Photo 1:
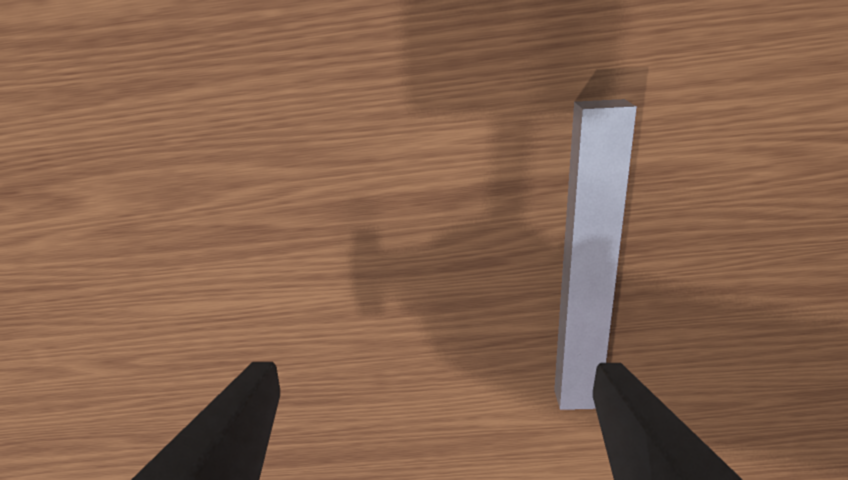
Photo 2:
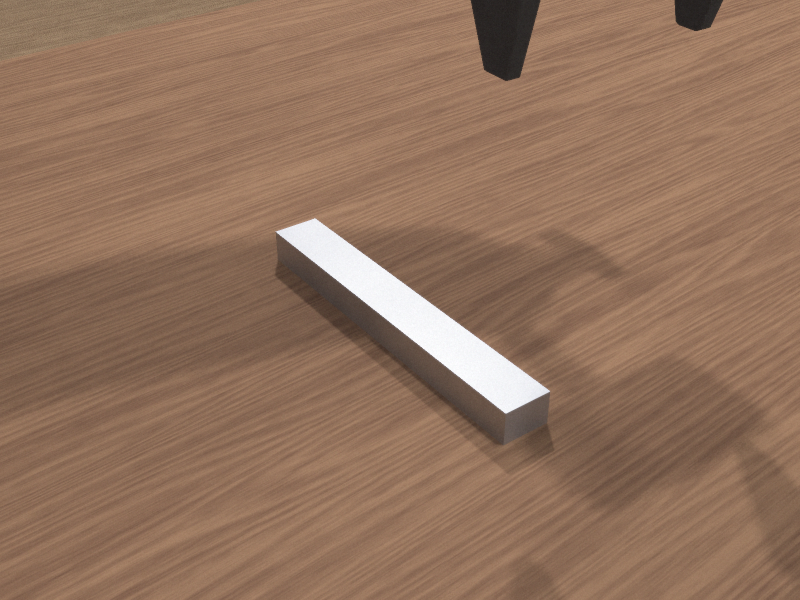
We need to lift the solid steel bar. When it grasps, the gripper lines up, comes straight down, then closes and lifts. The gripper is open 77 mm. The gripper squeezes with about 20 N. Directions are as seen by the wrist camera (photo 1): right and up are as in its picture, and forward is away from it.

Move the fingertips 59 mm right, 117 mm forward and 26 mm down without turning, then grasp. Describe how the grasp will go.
It's held firmly, and lifts cleanly.

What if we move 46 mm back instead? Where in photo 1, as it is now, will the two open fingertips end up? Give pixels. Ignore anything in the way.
(198, 453) and (690, 457)

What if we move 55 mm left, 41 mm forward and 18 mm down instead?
(144, 399) and (382, 400)

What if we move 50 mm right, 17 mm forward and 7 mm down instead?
(476, 388) and (758, 389)

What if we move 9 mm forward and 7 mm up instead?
(288, 343) and (582, 344)

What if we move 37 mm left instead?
(128, 377) and (442, 379)

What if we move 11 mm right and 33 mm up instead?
(323, 245) and (639, 244)

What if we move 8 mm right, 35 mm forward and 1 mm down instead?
(335, 351) and (583, 351)
